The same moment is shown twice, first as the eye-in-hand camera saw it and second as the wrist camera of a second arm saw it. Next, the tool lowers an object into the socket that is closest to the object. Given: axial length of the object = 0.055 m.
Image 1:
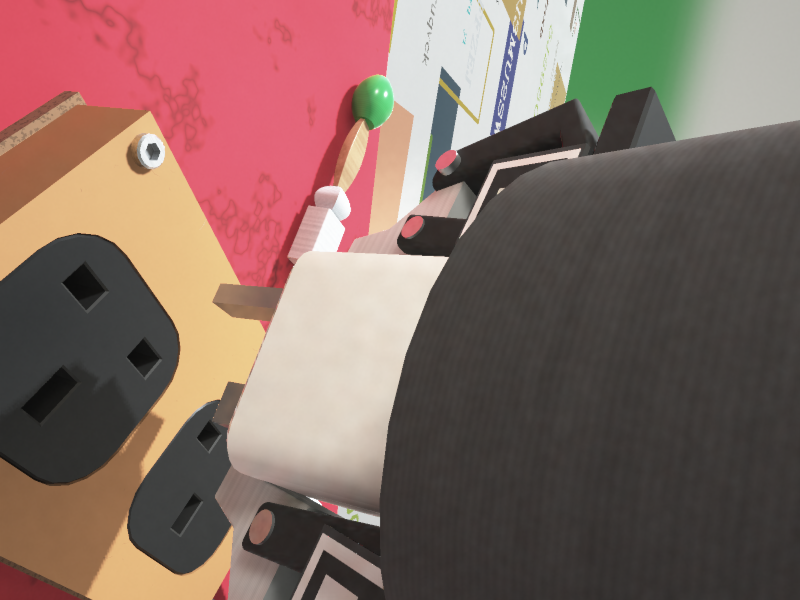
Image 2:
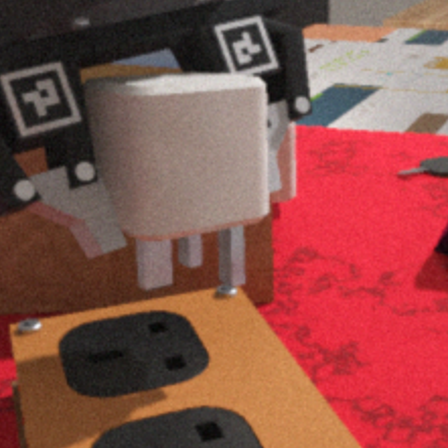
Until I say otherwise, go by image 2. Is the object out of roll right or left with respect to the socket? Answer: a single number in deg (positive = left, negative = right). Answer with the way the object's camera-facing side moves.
-15.7
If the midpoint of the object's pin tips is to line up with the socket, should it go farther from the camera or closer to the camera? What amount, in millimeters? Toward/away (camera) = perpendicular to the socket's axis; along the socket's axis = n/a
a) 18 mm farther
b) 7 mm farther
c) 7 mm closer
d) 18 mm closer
b
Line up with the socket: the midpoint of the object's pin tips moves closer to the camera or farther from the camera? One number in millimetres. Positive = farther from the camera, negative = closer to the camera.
7
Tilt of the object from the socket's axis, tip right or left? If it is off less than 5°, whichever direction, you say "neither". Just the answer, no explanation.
neither
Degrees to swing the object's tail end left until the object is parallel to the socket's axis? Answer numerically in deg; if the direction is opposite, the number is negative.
1.3
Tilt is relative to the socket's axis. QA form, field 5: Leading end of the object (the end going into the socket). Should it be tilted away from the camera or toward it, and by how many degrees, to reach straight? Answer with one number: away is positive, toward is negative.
7.3°
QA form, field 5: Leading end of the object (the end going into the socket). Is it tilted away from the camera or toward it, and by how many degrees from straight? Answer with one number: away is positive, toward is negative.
-7.3°
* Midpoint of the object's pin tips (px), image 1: [239, 367]
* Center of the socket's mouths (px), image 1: [82, 362]
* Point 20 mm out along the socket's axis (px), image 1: [162, 389]
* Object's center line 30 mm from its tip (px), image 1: [371, 389]
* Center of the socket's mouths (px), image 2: [132, 350]
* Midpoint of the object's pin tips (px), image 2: [180, 281]
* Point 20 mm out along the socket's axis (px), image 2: [126, 286]
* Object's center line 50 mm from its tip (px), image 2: [172, 96]
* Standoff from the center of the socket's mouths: 23 mm
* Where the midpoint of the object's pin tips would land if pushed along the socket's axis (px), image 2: [185, 357]
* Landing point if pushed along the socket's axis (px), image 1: [152, 342]
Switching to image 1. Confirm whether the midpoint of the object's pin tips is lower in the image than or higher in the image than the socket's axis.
Higher
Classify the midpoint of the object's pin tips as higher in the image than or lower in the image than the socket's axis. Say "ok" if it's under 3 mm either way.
Higher
